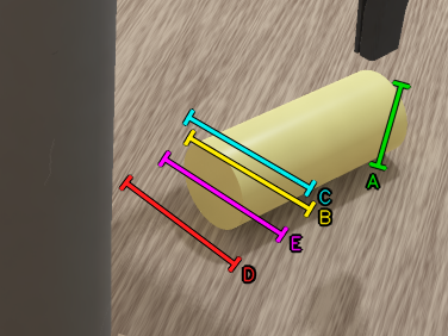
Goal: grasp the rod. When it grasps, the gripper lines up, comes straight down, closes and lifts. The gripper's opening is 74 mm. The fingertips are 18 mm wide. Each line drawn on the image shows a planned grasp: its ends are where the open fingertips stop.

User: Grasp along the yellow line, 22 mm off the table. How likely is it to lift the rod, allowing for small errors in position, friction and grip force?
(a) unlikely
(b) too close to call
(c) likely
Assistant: c
